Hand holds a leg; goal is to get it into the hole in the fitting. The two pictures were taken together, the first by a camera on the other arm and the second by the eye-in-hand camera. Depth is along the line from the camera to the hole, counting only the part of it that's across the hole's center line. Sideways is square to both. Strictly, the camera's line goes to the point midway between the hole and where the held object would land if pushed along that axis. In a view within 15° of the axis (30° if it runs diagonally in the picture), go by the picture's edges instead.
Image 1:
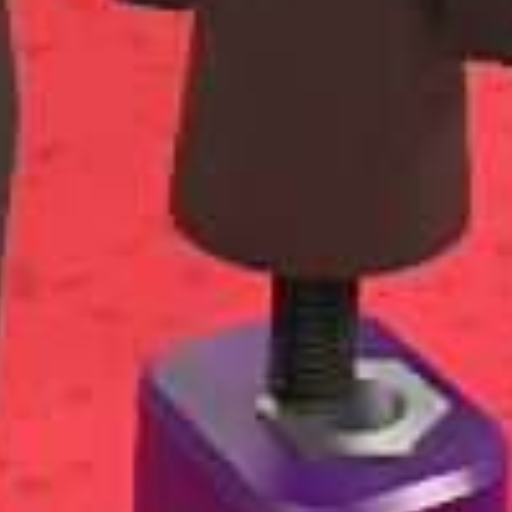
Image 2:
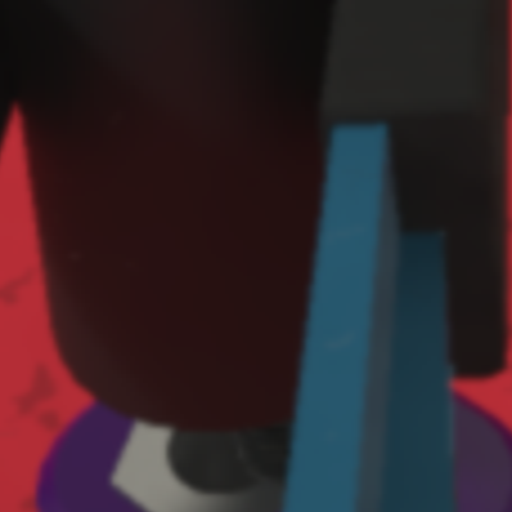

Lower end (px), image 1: [310, 390]
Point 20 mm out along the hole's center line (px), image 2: [200, 291]
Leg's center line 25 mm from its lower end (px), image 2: [251, 251]
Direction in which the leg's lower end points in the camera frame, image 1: [-0.07, 0.95, 0.31]
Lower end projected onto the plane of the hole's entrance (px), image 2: [292, 441]
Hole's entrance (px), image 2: [231, 439]
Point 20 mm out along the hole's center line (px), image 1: [361, 242]

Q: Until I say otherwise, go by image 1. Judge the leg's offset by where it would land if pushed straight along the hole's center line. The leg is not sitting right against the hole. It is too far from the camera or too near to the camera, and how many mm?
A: Too far from the camera, by 2.4 mm.

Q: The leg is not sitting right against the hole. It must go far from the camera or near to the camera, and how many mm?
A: Near to the camera, by 2.4 mm.
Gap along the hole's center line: 0.2 mm
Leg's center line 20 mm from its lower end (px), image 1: [318, 229]

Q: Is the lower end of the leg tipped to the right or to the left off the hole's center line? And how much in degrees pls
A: 1.0° left
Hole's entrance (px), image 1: [354, 405]

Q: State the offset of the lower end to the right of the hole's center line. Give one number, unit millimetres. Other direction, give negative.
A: -5.0

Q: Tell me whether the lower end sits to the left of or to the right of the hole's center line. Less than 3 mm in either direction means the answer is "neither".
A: Left
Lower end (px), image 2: [291, 440]
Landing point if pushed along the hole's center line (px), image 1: [310, 392]

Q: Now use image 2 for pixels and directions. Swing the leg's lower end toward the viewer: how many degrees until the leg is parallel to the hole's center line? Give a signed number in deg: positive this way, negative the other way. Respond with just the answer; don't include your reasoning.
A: -0.5
